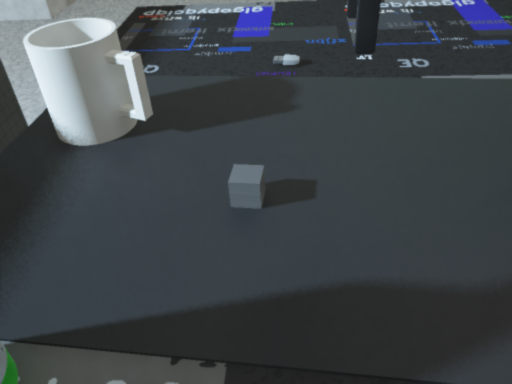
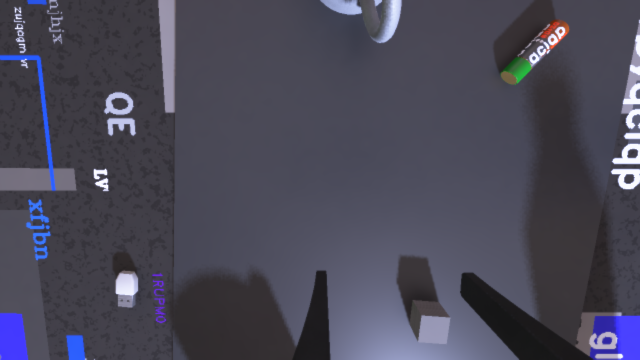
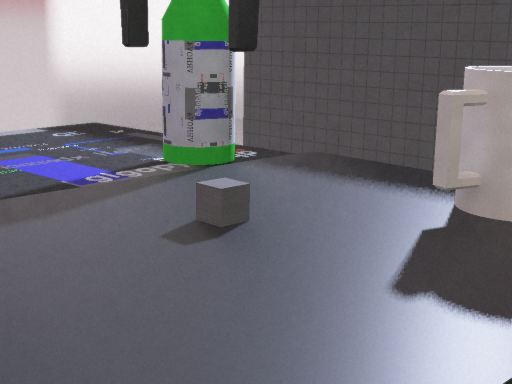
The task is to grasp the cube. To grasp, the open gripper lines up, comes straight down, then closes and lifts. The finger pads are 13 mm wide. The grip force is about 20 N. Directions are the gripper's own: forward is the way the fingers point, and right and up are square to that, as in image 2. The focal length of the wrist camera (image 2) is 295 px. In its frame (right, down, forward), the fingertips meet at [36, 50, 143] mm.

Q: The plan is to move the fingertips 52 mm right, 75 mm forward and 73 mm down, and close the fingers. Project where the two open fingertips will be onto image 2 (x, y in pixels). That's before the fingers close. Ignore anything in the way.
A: [391, 326] and [475, 327]

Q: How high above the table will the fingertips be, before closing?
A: 28 mm

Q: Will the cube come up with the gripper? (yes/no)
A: no
